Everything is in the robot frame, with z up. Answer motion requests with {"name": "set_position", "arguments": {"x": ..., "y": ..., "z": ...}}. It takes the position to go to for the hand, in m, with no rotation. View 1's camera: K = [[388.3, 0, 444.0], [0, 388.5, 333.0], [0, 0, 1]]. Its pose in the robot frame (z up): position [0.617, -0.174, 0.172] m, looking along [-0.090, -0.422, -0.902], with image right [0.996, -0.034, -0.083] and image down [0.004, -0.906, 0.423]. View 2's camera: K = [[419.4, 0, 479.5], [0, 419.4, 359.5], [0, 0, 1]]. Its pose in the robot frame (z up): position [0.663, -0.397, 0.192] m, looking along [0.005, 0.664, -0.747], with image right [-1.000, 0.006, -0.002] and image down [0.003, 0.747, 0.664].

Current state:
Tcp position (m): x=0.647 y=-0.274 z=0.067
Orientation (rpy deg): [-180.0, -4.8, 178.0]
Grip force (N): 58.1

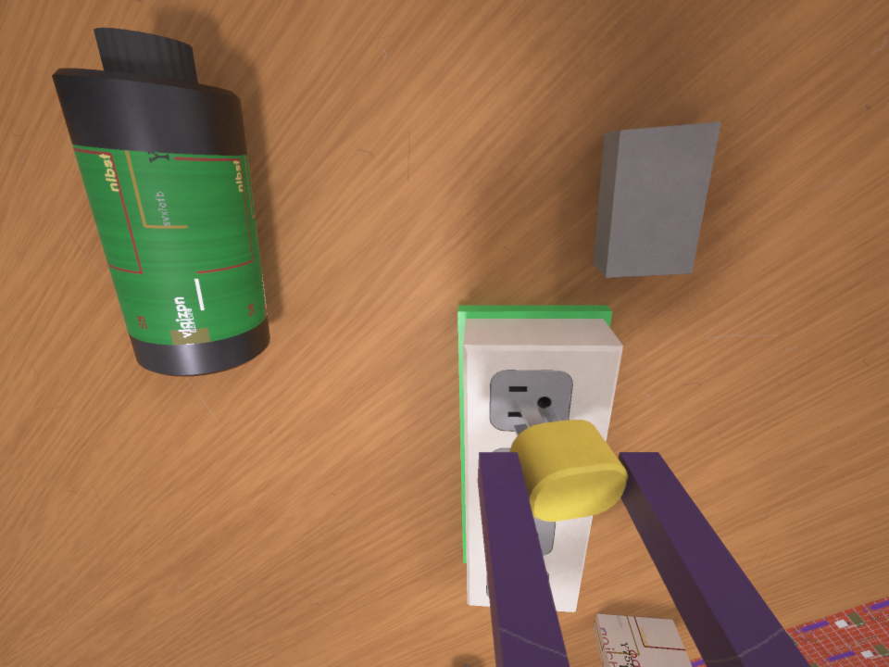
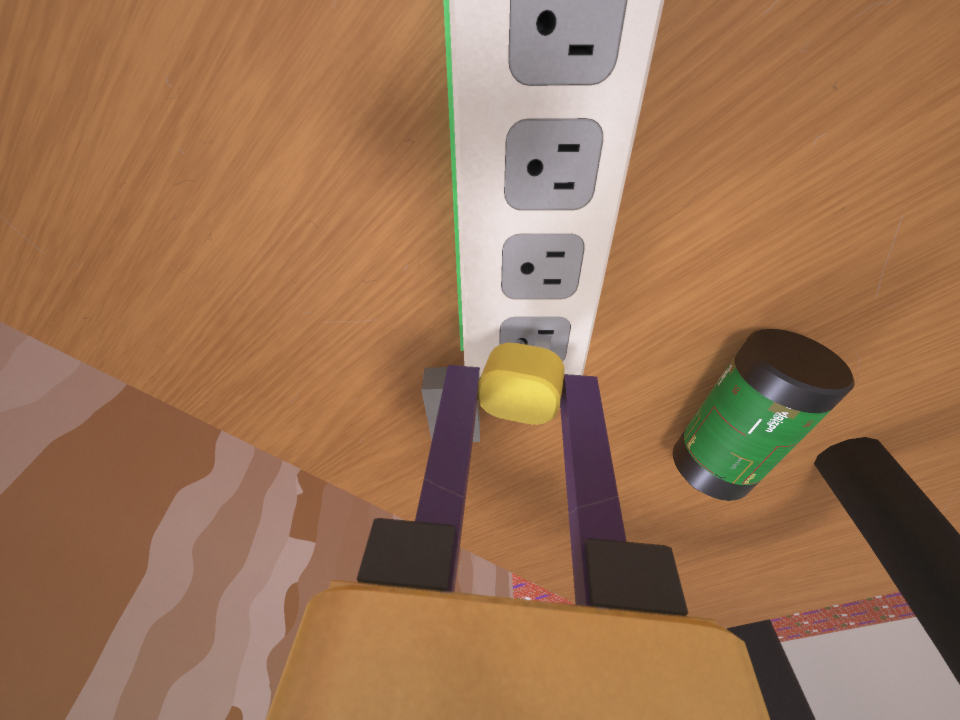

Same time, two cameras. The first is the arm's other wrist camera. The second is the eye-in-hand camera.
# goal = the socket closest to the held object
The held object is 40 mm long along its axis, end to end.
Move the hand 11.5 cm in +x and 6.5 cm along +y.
{"name": "set_position", "arguments": {"x": 0.762, "y": -0.209, "z": 0.067}}
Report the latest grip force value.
58.1 N
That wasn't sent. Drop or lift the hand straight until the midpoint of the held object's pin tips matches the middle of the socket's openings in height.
{"name": "set_position", "arguments": {"x": 0.647, "y": -0.274, "z": 0.063}}
